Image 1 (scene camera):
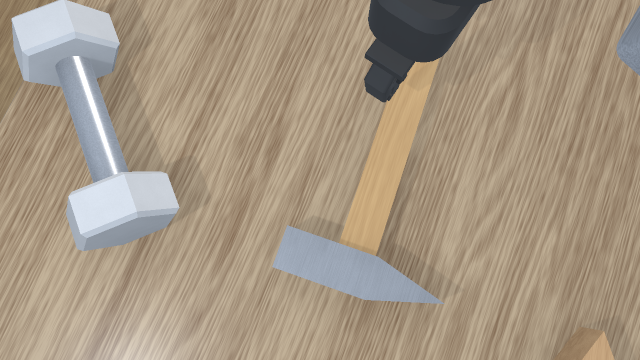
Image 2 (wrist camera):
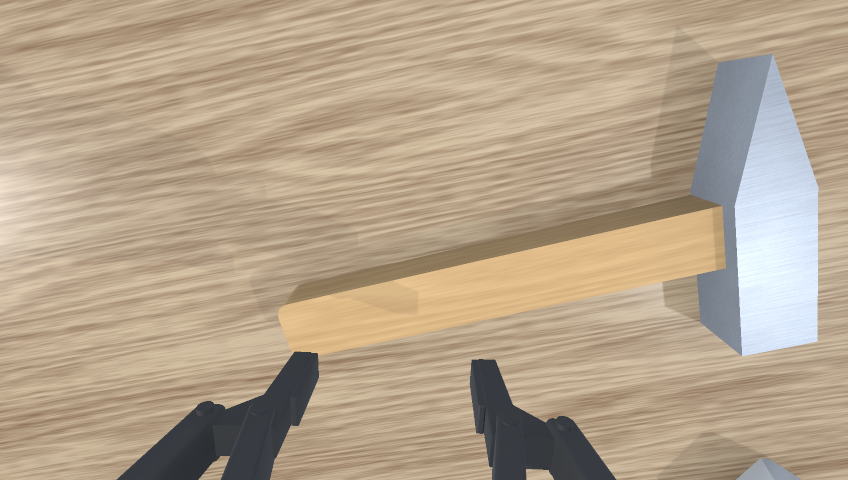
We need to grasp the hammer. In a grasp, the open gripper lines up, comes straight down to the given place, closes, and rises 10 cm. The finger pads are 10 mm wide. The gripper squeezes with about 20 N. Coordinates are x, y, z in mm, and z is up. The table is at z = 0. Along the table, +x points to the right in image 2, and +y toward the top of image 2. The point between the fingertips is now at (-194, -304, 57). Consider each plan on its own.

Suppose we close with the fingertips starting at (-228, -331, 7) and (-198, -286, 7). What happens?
A finger hits the hammer on the way in.

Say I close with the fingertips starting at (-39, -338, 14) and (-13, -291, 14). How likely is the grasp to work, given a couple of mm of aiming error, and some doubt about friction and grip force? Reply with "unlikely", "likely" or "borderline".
unlikely

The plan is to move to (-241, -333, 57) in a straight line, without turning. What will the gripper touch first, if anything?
Nothing
